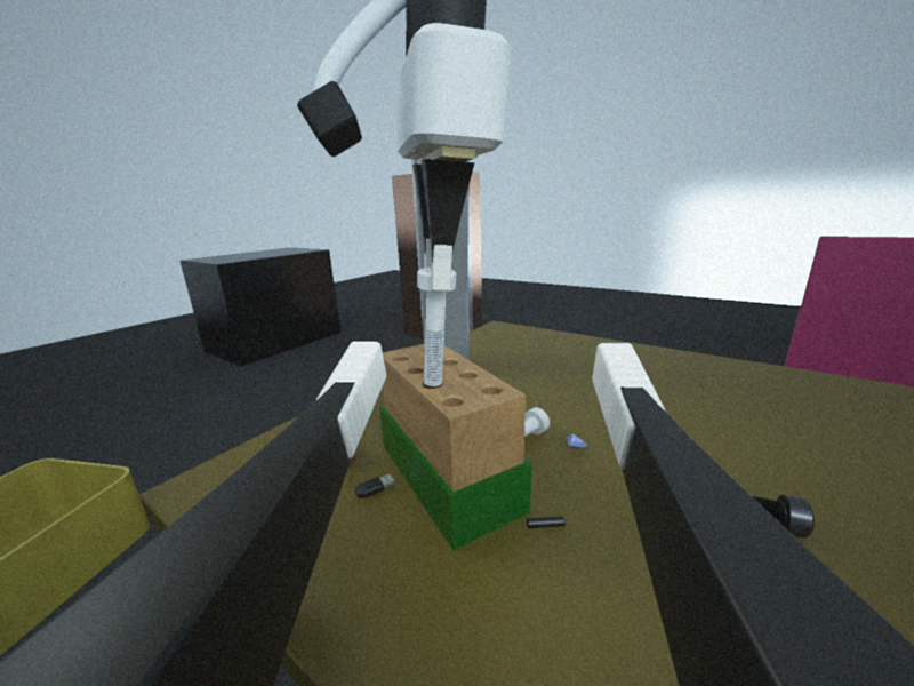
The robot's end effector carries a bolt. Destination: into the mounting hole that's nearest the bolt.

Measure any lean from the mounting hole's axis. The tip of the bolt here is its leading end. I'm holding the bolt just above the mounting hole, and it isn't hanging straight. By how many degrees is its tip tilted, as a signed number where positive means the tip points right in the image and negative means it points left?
-5°
